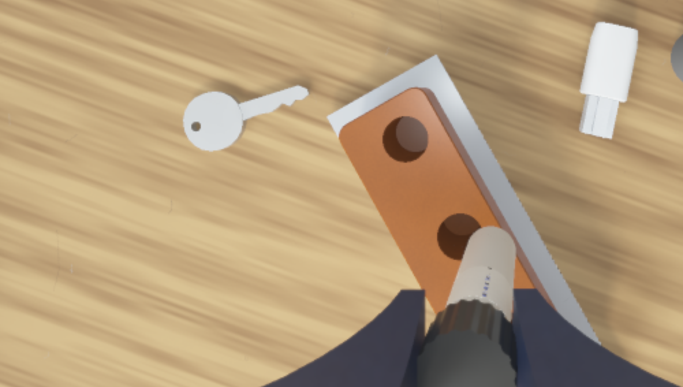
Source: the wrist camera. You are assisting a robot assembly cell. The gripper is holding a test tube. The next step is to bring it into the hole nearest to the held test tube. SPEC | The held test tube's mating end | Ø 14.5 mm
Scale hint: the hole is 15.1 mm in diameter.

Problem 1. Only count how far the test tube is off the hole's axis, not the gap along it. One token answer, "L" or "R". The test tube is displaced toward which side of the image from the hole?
R

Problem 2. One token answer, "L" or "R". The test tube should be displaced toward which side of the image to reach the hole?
L

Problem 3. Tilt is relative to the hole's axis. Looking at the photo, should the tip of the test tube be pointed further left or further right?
It should be pointed further left.

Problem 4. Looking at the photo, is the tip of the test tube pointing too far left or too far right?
It's pointing too far right.

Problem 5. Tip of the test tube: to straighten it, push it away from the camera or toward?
Away

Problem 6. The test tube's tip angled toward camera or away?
toward

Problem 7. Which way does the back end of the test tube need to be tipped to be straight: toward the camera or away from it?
The back end needs to be tipped toward the camera.
